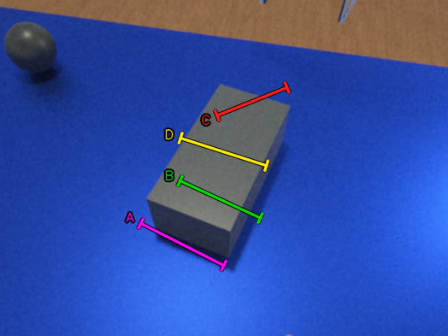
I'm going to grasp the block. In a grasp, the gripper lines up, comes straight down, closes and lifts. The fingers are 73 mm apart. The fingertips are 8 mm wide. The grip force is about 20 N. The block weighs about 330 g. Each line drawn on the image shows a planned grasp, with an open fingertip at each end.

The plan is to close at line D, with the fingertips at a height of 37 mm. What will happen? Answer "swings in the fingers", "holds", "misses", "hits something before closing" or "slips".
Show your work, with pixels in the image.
Open fingertips: [180, 138] and [266, 165]
Way in: clear.
The fingers overlap it by 7 mm from their tips.
Width at the pads: 63 mm
Once gripped, the pads press on it head-on.
Weight: about 330 g
Center of mass: [224, 165], 2 mm horizontally from the middle of where it's gripped
The pads can hold that.
Answer: holds
